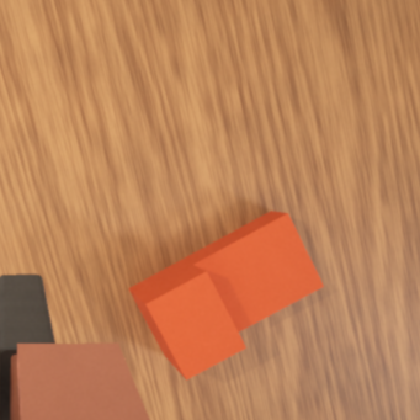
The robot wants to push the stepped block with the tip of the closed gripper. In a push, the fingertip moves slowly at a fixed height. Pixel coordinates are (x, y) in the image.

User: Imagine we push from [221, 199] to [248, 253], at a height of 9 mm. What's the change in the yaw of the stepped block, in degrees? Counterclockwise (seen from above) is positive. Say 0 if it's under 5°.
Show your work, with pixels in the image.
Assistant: In the image, it goes mostly down.
The center of mass is at [214, 296]. Projected to the push's height, it's at [210, 294].
The push's line passes right of the center of mass.
Pushing down, right of the center of mass, turns it clockwise.
Answer: -24
